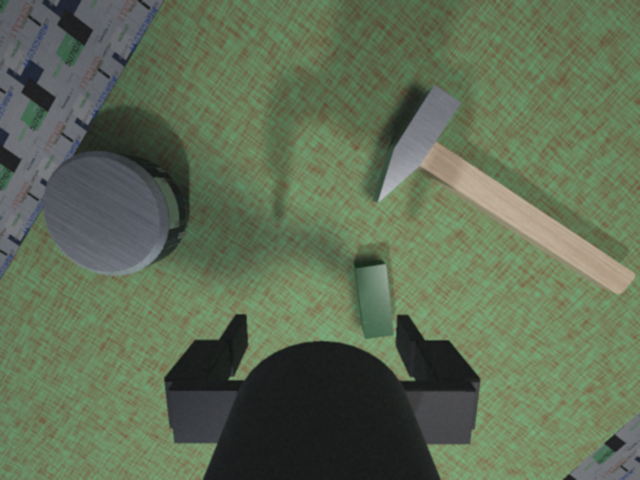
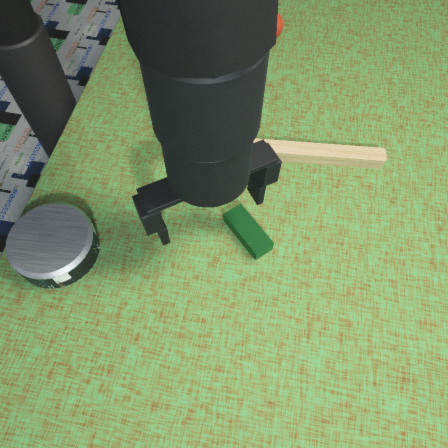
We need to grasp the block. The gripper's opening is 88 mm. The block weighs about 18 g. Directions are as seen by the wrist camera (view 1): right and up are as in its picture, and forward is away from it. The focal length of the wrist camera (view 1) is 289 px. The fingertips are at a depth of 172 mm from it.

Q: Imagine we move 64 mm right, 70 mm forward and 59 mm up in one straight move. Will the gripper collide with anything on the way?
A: Yes
